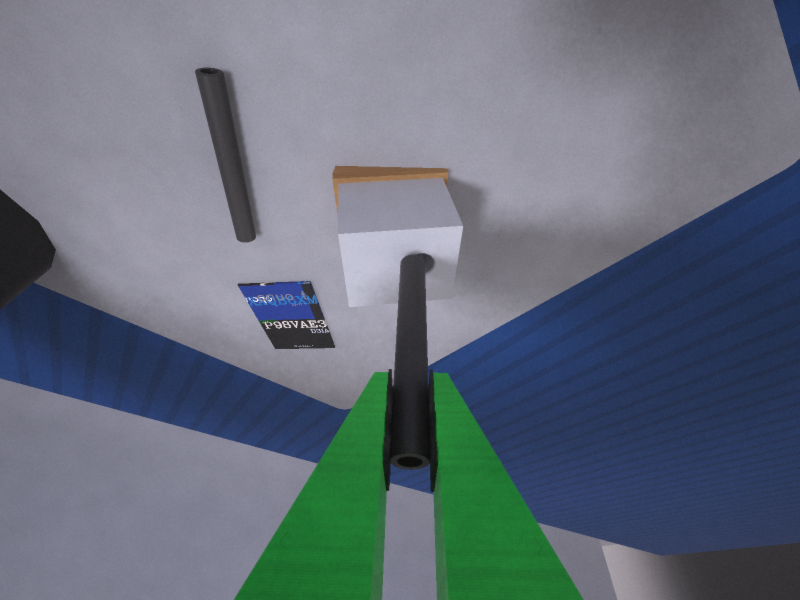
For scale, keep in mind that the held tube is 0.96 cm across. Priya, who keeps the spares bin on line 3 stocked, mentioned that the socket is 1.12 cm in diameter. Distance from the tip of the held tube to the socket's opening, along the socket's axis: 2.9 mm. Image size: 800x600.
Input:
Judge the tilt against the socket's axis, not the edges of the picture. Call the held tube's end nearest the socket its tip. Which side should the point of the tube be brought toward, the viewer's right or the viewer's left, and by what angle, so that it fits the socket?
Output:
The viewer's left, 8°
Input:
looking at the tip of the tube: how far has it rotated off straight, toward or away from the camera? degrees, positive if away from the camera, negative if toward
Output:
+5°
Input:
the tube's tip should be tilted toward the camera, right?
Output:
yes
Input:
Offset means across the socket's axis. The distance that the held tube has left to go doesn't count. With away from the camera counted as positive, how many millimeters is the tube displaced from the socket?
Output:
-4 mm
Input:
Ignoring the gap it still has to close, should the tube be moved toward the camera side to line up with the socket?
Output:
No
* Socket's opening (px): (420, 265)
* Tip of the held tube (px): (412, 264)
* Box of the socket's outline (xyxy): [406, 254, 434, 275]
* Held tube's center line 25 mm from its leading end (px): (412, 309)
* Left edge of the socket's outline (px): (406, 268)
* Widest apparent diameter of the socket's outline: 28 px
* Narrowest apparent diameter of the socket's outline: 21 px
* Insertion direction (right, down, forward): [-0.12, -0.72, 0.69]
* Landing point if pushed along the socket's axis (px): (411, 259)
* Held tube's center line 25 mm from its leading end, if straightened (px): (423, 312)
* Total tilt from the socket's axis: 9°
